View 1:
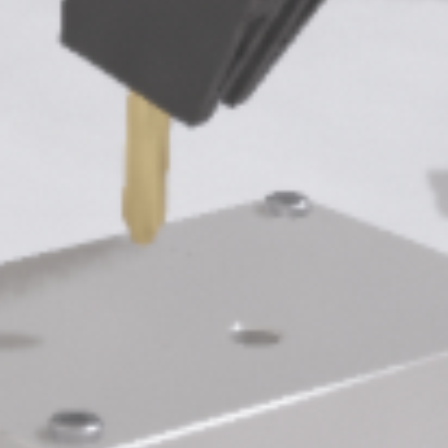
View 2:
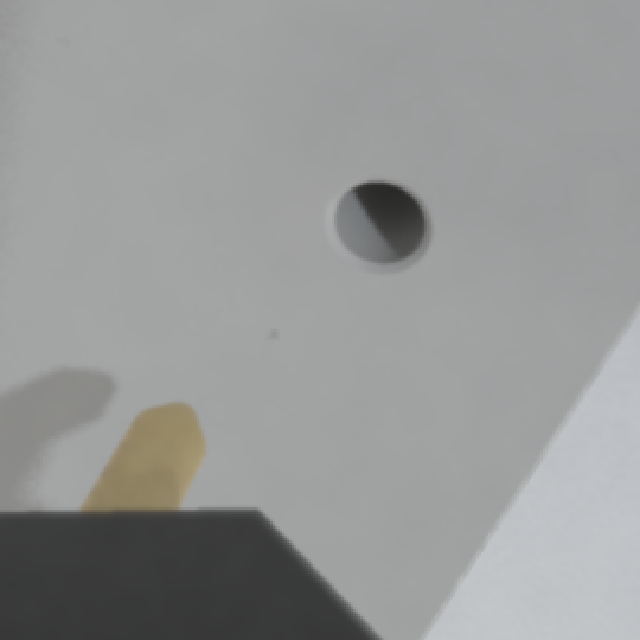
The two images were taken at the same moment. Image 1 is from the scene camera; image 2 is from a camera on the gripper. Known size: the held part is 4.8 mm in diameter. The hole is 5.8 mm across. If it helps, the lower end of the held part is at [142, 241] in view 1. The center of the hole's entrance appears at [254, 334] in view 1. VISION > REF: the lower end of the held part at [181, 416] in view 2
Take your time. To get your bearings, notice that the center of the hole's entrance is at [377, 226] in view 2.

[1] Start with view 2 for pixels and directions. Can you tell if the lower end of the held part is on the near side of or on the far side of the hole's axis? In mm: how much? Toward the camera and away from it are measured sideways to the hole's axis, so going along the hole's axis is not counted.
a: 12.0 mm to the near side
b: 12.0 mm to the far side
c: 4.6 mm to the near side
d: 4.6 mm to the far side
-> b
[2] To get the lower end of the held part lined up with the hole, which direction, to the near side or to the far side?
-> Near side
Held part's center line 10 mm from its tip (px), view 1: [146, 153]
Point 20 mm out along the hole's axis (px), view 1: [262, 160]
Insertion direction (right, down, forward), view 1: [-0.04, 0.97, 0.24]
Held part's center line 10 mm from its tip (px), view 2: [130, 508]
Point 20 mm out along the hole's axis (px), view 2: [306, 381]
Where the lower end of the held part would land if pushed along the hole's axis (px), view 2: [231, 330]
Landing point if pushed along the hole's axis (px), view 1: [138, 342]
